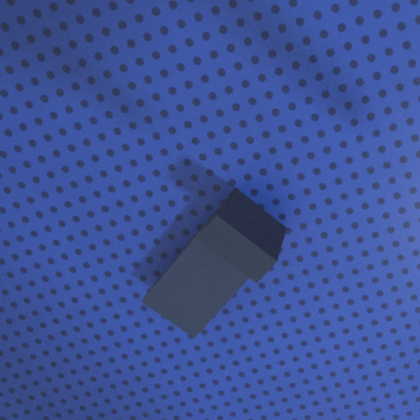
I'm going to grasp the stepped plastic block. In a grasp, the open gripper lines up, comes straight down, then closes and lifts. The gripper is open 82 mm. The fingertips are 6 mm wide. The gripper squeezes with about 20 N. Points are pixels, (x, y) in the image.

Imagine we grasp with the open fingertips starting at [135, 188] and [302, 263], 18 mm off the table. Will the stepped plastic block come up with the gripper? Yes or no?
Yes
